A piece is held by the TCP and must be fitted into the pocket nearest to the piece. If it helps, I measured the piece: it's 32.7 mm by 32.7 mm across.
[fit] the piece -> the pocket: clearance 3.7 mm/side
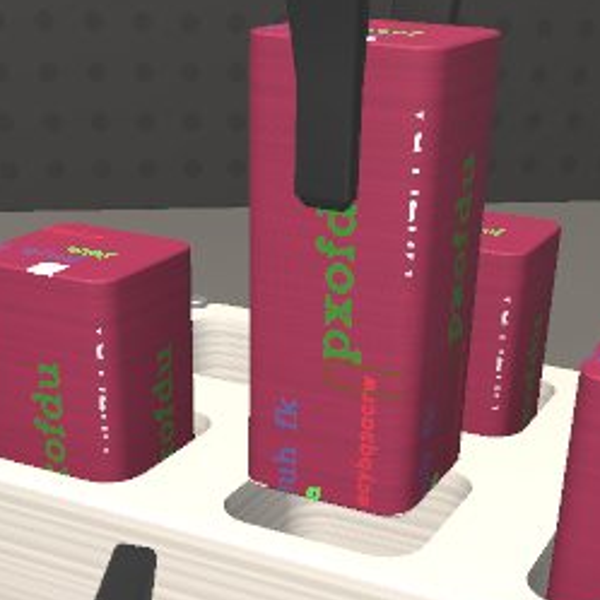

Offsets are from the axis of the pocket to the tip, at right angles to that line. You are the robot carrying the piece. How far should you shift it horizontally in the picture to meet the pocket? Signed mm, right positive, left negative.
-0.8 mm

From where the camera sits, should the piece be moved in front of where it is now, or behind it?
in front

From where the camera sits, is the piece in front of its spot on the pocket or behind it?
behind

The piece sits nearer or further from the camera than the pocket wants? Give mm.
Further, 2.2 mm.
